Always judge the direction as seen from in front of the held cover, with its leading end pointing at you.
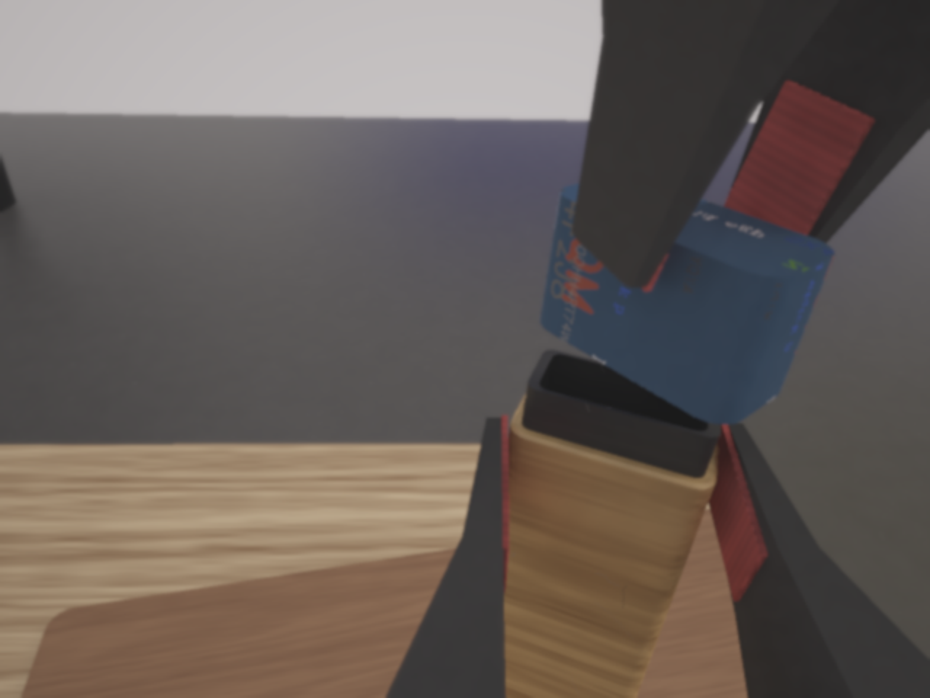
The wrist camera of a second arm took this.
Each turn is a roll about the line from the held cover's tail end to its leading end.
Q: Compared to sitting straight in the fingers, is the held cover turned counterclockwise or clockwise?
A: Clockwise
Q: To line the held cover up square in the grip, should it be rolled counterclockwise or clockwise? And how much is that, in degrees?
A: Counterclockwise, 15°
